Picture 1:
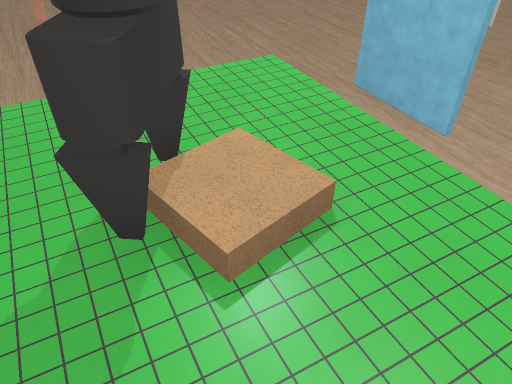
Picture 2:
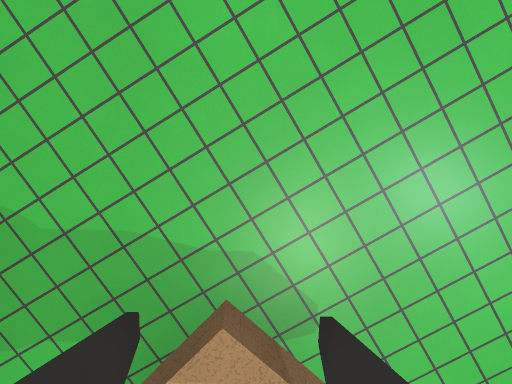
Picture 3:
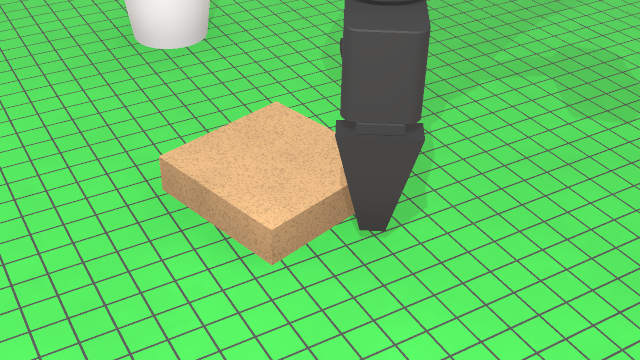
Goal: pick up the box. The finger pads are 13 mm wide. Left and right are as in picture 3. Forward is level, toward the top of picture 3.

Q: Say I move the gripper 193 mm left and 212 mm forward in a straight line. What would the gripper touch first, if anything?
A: The box
